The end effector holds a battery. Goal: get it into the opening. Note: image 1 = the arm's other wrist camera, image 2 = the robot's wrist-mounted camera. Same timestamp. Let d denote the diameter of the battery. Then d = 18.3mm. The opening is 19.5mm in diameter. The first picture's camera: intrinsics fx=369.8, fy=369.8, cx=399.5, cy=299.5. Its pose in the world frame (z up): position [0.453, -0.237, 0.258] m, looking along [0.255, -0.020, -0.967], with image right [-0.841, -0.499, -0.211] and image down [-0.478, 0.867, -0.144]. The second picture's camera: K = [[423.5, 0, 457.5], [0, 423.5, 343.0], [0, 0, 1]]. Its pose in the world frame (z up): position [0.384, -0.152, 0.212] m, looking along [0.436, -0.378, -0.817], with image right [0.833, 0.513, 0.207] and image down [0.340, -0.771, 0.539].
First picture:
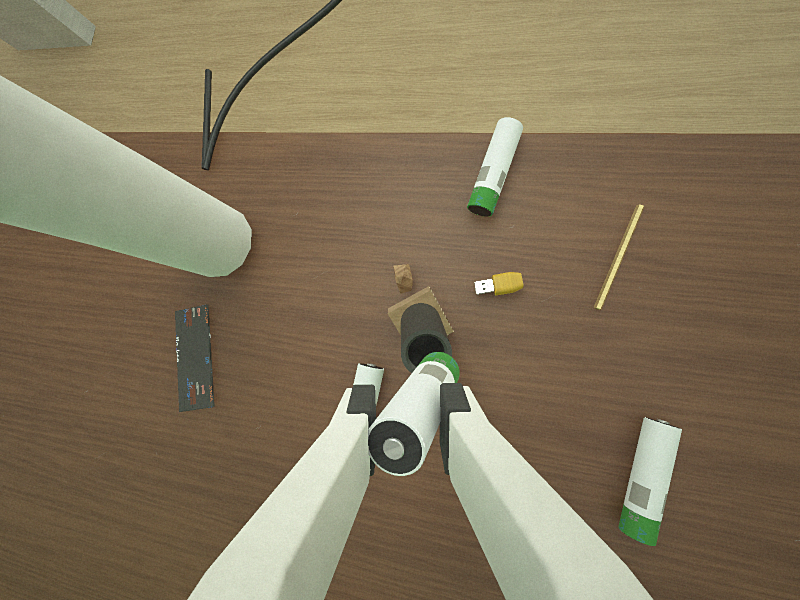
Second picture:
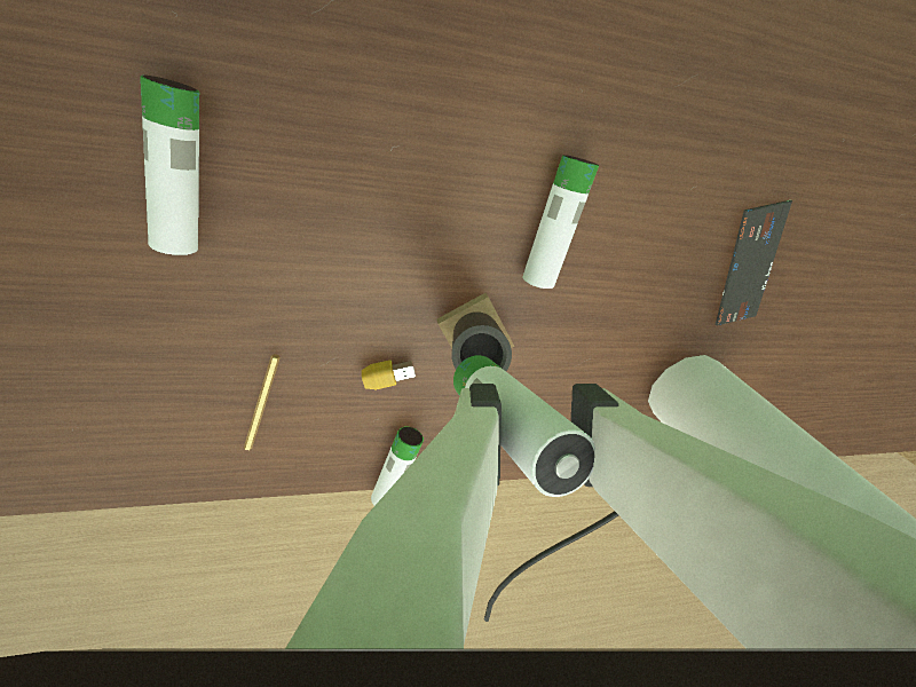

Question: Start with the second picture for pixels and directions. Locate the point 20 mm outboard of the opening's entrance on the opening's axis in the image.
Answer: (484, 365)
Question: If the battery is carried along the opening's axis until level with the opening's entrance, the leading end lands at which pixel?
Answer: (473, 361)
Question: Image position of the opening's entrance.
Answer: (481, 355)
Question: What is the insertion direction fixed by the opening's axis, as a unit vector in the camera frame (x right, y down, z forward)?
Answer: [0.00, -0.18, 0.98]
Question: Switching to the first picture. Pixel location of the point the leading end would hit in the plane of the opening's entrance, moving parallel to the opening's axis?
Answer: (434, 348)
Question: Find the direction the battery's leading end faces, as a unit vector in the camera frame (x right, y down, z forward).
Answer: [0.30, -0.16, 0.94]
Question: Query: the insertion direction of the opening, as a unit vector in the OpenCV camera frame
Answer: [0.00, -0.25, 0.97]
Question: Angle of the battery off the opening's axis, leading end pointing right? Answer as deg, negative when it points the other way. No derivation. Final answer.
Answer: 16
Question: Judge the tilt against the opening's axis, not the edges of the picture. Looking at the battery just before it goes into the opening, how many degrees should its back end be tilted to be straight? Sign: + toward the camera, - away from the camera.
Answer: -8°
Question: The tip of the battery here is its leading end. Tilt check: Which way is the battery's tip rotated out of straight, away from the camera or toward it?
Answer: The tip is rotated 8° away from the camera.
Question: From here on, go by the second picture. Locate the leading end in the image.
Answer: (475, 377)
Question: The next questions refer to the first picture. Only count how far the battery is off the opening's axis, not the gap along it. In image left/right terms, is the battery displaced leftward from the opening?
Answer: No
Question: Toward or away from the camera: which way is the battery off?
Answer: Toward the camera
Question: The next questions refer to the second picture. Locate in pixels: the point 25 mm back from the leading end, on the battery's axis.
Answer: (501, 402)
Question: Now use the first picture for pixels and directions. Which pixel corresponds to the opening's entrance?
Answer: (426, 353)
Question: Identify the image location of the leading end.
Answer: (439, 371)
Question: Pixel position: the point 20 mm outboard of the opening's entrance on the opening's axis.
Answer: (429, 370)
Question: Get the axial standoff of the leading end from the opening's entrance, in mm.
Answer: 28 mm
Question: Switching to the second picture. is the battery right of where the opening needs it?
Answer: no
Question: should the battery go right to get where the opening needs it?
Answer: yes
